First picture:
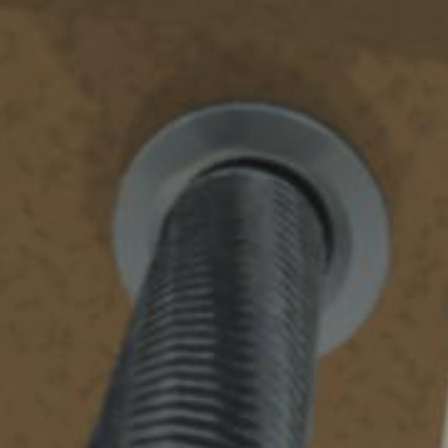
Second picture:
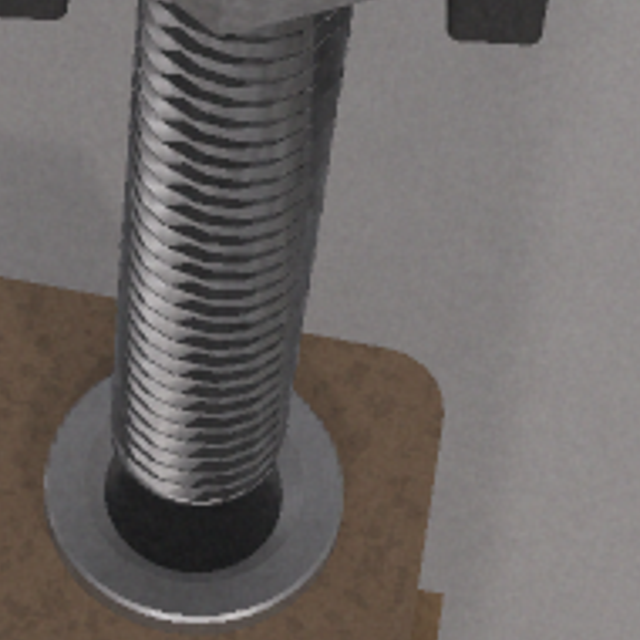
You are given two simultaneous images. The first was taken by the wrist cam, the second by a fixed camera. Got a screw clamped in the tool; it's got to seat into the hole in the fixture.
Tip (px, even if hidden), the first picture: (243, 246)
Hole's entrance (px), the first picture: (250, 244)
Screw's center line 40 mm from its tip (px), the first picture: (208, 412)
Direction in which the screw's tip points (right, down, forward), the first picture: [-0.04, -0.48, 0.88]
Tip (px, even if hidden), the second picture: (197, 430)
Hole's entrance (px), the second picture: (194, 482)
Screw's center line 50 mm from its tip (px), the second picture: (232, 119)
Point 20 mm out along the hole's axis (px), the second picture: (205, 373)
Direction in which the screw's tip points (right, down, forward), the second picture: [-0.02, 0.59, 0.81]
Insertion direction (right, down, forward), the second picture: [-0.02, 0.59, 0.81]
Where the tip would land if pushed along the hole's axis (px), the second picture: (193, 463)
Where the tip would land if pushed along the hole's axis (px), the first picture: (247, 225)
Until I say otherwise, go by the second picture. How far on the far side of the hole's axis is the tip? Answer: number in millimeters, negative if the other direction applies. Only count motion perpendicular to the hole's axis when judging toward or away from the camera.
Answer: 1.9
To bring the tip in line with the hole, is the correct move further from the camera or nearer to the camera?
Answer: Nearer
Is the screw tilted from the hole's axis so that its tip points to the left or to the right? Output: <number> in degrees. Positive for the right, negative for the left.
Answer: 0
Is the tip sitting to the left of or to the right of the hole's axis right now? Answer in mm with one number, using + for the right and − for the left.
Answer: -0.2
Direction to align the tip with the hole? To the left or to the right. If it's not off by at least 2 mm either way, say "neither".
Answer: neither
